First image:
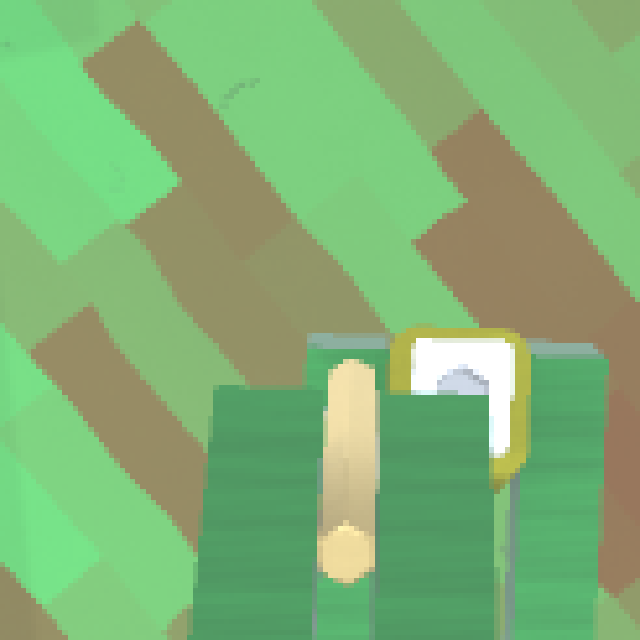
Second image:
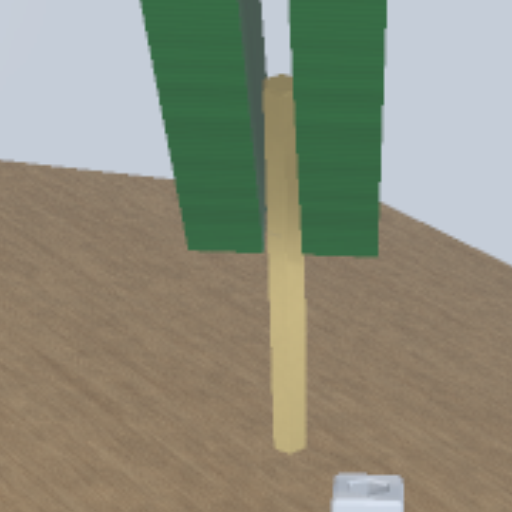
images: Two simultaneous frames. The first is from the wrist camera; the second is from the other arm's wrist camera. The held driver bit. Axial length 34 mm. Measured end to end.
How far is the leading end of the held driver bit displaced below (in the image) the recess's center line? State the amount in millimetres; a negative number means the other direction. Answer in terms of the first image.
-0.2

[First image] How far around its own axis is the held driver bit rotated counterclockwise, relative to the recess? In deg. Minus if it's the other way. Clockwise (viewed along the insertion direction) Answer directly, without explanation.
5.3

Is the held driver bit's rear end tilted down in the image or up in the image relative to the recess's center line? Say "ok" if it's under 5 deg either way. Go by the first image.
down

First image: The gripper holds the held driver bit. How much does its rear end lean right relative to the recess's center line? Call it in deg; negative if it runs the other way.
-0.7
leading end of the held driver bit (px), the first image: x=352, y=382
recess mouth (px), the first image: x=462, y=393
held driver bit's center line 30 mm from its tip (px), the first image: x=347, y=530
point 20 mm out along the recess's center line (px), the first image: x=479, y=353
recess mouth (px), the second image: x=368, y=486
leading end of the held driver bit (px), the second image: x=289, y=443
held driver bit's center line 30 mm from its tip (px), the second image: x=283, y=134
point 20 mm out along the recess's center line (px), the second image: x=376, y=265
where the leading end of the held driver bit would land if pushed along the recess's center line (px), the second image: x=289, y=483
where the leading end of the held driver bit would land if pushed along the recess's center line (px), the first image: x=352, y=389
